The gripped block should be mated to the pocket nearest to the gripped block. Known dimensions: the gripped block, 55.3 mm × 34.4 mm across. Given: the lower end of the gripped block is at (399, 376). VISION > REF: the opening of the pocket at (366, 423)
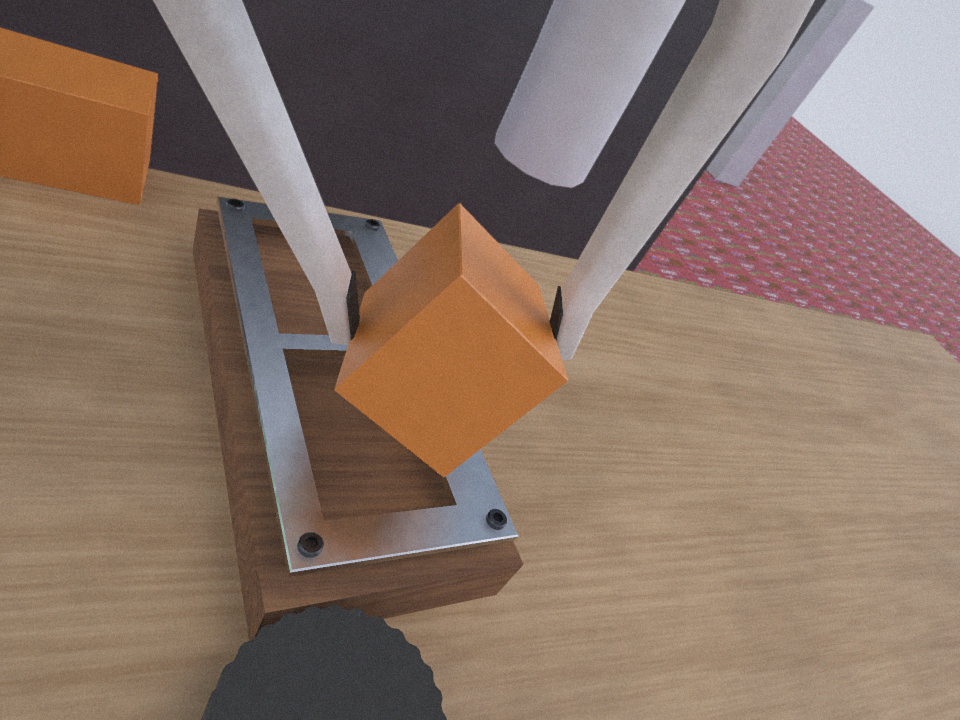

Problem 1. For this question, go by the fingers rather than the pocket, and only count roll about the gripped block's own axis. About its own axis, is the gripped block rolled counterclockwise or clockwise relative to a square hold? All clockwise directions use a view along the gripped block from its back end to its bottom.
counterclockwise

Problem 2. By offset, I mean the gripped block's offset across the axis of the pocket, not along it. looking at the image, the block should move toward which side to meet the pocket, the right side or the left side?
the left side

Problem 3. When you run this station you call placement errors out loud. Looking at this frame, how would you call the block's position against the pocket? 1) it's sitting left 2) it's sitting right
2

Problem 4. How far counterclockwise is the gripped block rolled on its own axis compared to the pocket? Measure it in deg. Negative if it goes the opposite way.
-29

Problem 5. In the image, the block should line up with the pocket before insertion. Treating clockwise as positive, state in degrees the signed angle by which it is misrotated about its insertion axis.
+29°

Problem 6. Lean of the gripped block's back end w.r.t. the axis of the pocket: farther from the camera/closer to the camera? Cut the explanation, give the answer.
farther

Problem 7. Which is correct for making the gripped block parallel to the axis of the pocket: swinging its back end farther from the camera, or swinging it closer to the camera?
closer

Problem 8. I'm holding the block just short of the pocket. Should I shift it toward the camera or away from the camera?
I should shift it toward the camera.

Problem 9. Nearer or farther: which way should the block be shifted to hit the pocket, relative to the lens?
Nearer

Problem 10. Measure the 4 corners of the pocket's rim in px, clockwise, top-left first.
(282, 348), (397, 351), (457, 505), (324, 520)

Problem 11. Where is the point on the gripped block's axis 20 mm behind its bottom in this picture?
(453, 329)

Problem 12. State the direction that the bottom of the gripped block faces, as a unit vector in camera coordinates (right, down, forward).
[-0.73, 0.61, 0.31]

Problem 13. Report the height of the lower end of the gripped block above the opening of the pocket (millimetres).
21.0

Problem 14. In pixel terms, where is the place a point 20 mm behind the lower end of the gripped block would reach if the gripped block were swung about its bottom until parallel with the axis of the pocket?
(425, 322)

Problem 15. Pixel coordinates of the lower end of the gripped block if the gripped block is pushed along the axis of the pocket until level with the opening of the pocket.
(375, 424)

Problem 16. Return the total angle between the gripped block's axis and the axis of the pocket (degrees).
26
